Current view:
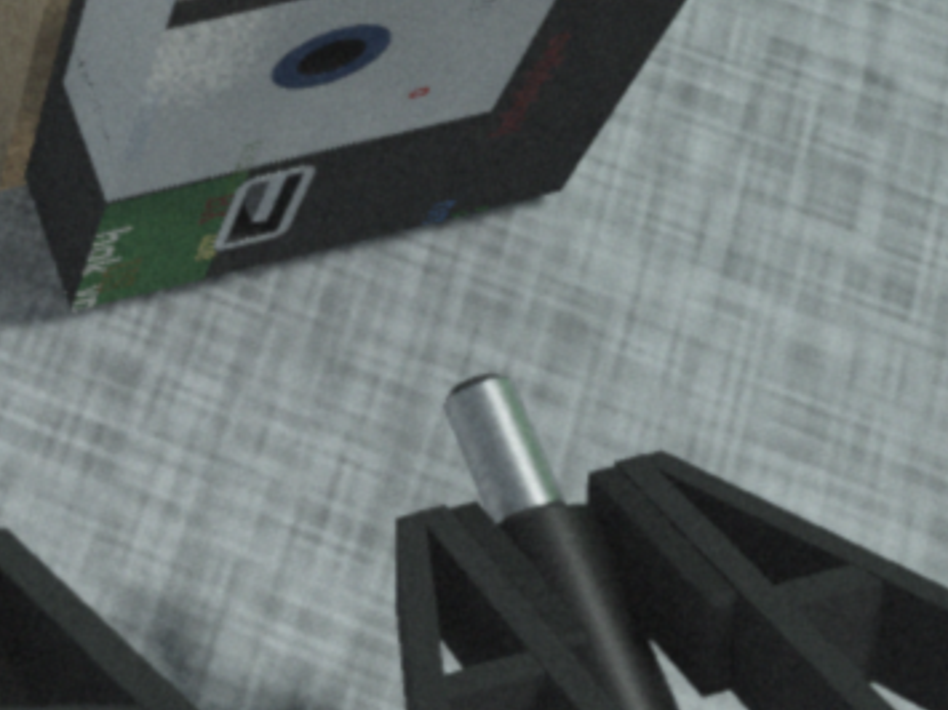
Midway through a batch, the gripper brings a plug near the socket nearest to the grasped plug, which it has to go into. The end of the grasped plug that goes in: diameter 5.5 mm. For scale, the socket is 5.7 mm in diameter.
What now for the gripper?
Shift the plug 2.4 mm toward the viewer. Then push it straight in.
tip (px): (474, 384)
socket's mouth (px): (331, 56)
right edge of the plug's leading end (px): (499, 374)
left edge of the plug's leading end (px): (449, 393)
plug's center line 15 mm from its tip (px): (557, 581)
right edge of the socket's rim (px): (366, 43)
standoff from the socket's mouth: 26.9 mm
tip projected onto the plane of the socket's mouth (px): (339, 66)
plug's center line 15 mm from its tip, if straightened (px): (557, 581)
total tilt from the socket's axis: 0 degrees
